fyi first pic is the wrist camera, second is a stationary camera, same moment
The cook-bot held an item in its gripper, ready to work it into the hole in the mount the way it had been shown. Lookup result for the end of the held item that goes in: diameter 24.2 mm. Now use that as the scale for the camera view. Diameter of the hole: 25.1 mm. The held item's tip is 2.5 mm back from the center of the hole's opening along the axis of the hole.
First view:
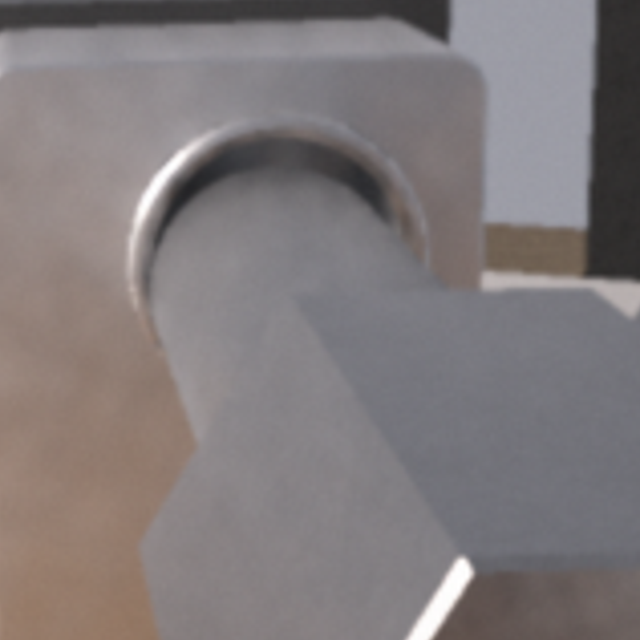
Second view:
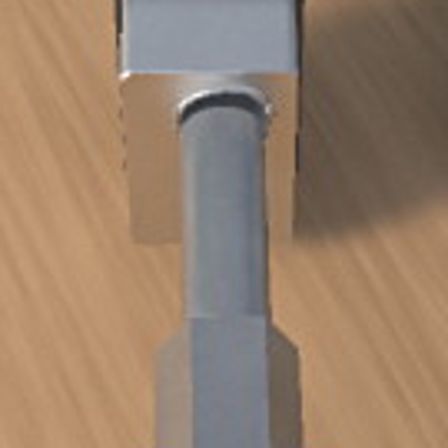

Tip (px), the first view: (273, 288)
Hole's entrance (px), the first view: (279, 265)
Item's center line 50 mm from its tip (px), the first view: (367, 437)
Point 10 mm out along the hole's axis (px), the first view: (293, 287)
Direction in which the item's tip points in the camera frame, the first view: [-0.04, -0.27, 0.96]
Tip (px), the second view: (222, 133)
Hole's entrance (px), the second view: (225, 122)
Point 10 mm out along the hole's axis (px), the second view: (225, 150)
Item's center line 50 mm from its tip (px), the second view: (225, 279)
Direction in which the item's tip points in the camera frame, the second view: [-0.08, -0.74, 0.67]
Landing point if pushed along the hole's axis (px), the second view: (222, 126)
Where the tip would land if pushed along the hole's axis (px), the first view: (270, 283)
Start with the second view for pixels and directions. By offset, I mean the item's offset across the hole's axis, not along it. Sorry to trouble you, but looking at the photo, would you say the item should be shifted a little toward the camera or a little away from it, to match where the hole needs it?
toward
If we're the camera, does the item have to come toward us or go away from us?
toward us
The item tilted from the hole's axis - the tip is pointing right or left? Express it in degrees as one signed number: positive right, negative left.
-0.9
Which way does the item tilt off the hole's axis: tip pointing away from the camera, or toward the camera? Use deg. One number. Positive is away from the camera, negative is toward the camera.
0.0
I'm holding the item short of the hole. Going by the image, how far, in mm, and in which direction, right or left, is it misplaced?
0.9 mm, left
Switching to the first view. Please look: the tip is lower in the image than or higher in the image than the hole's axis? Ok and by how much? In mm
Lower, 1.8 mm
